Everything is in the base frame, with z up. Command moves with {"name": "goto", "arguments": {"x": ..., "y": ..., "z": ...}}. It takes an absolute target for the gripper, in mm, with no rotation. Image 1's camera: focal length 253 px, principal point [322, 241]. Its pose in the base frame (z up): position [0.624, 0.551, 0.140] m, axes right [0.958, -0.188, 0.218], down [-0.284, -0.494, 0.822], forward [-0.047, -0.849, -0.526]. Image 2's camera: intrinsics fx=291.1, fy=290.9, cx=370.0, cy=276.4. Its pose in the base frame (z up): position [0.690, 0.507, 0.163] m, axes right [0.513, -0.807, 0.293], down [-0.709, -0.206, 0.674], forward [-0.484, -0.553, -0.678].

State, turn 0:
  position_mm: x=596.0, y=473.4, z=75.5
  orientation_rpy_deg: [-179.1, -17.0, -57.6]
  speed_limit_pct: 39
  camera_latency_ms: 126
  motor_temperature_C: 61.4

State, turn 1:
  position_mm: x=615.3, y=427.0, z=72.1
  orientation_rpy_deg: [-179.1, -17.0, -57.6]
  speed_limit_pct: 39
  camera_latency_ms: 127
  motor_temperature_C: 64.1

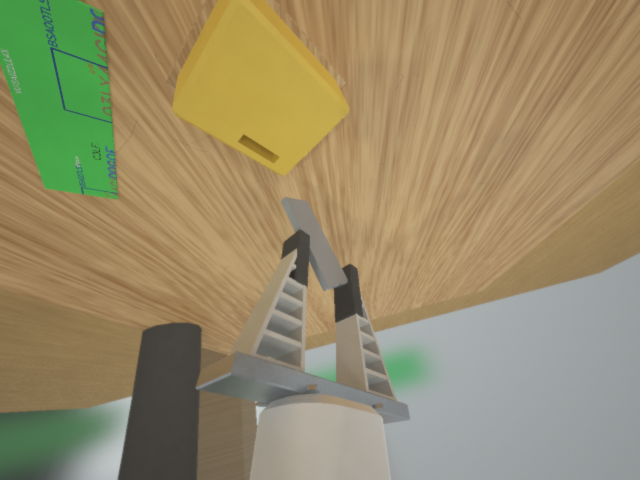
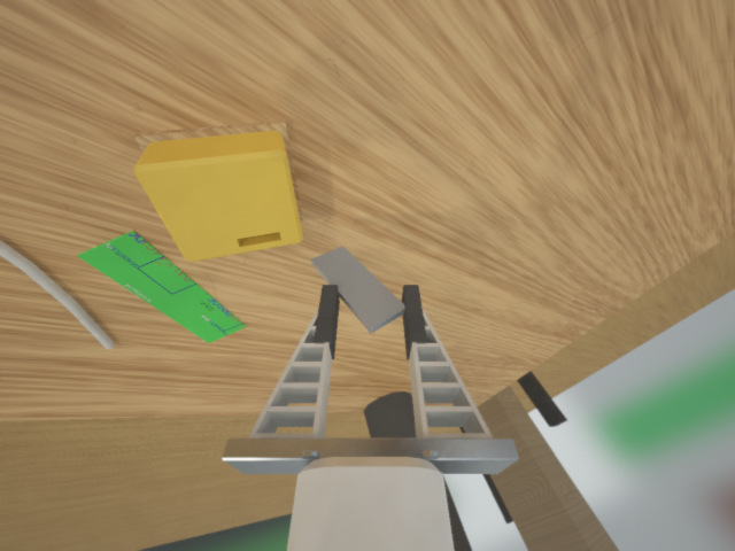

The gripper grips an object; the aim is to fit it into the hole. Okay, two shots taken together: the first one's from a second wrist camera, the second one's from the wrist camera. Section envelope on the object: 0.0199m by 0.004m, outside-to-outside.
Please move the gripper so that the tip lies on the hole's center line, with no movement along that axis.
{"name": "goto", "arguments": {"x": 608.9, "y": 461.5, "z": 72.1}}
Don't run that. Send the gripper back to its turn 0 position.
{"name": "goto", "arguments": {"x": 596.0, "y": 473.4, "z": 75.5}}
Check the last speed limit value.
39%
